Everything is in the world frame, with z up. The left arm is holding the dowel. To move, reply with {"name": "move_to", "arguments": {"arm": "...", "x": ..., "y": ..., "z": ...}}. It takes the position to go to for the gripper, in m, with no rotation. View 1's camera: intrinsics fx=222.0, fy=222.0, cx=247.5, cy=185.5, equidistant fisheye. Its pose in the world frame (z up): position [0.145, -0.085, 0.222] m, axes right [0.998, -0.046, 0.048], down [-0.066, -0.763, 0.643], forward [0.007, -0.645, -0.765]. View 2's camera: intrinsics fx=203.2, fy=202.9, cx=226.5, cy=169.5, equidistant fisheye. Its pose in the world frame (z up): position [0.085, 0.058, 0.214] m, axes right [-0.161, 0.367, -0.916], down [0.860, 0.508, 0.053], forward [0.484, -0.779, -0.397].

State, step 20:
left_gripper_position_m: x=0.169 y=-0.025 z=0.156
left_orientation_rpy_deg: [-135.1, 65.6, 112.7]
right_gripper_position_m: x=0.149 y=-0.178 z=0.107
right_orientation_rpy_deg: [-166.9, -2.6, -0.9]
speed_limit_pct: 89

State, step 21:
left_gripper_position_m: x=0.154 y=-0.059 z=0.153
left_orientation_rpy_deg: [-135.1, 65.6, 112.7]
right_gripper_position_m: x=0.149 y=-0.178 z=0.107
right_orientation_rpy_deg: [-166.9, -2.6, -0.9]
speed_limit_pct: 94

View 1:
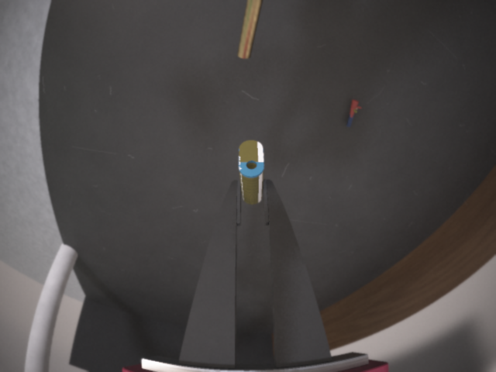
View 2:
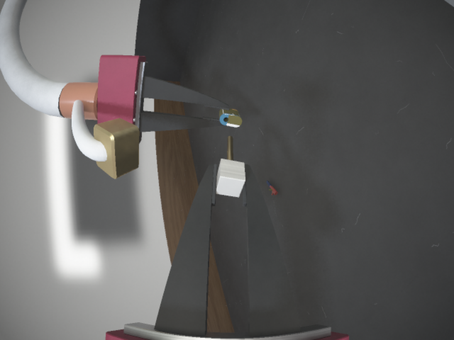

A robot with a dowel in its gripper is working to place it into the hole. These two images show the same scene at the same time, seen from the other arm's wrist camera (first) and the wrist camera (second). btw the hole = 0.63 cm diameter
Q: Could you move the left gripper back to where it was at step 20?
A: {"name": "move_to", "arguments": {"arm": "left", "x": 0.169, "y": -0.025, "z": 0.156}}
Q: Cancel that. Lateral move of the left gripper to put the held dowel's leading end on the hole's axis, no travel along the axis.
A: {"name": "move_to", "arguments": {"arm": "left", "x": 0.156, "y": -0.059, "z": 0.153}}
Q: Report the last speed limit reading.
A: 94%
